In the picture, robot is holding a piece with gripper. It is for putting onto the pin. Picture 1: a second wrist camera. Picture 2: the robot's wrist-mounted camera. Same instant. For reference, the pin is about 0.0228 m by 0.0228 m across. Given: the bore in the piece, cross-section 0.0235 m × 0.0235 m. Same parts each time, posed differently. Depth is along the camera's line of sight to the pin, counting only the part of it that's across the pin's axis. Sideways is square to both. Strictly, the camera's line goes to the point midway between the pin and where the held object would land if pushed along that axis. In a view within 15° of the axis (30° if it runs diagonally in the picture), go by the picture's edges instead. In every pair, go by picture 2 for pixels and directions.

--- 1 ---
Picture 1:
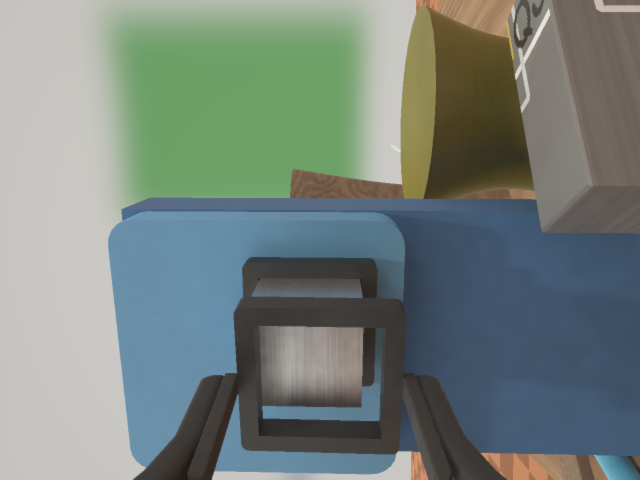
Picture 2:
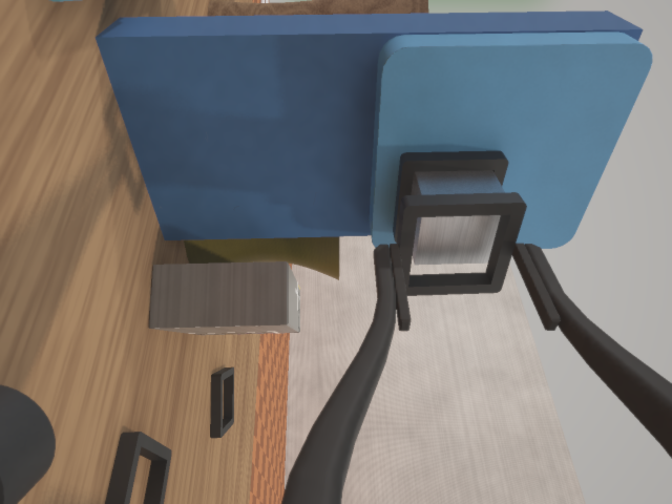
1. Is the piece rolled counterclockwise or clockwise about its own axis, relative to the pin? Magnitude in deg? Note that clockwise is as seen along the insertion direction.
0.0 degrees
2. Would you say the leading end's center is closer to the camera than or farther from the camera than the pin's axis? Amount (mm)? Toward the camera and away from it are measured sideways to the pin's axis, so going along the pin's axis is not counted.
1.8 mm closer

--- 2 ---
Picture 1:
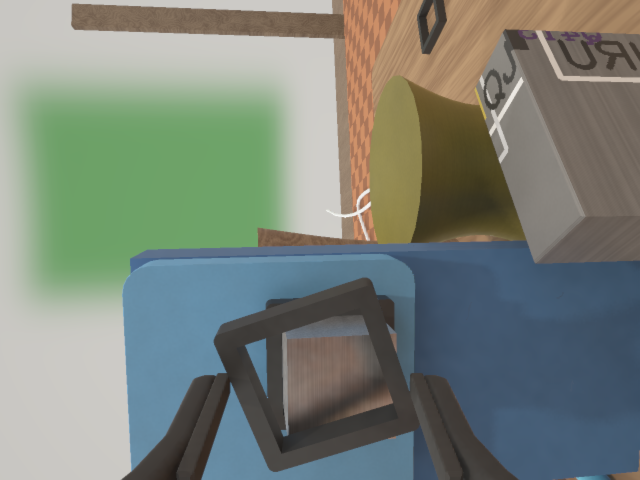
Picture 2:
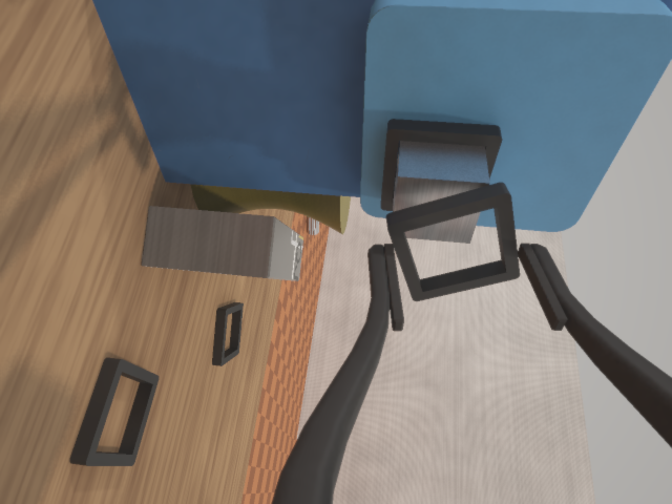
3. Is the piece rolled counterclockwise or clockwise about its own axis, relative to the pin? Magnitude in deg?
19.2 degrees counterclockwise
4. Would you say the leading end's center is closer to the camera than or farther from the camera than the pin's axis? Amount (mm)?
7.2 mm farther

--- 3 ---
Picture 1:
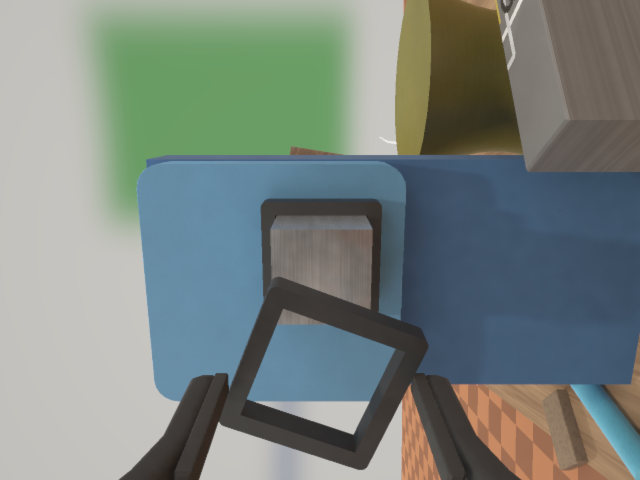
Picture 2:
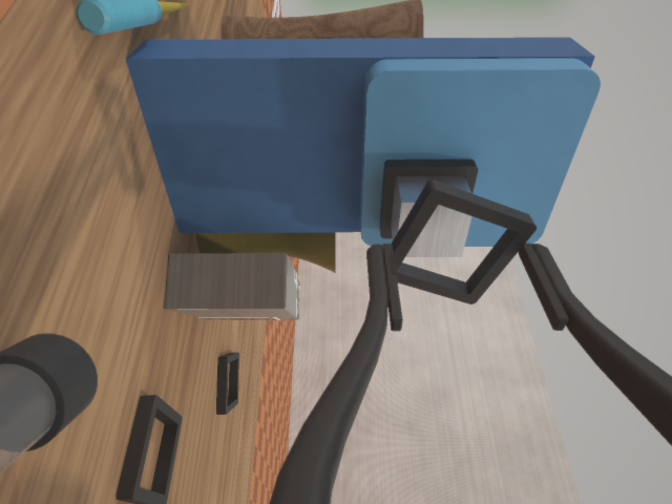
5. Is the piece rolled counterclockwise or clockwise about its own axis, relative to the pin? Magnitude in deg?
21.5 degrees clockwise
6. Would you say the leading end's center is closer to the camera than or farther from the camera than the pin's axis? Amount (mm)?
11.3 mm closer

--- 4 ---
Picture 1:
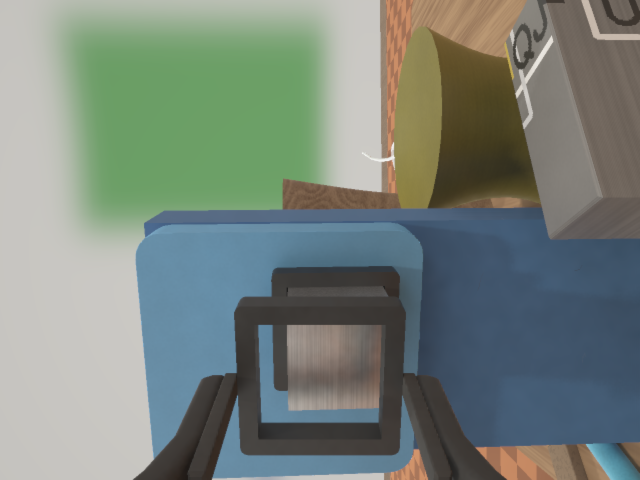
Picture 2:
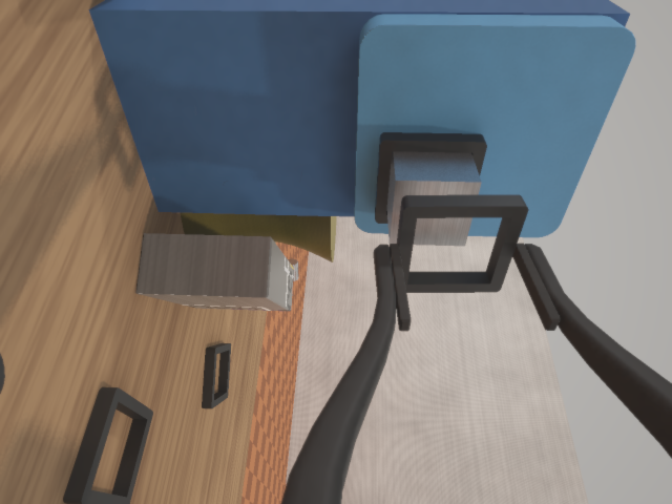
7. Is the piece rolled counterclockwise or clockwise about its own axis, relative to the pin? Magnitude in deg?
0.0 degrees
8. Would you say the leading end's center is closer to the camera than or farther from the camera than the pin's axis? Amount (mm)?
3.8 mm farther
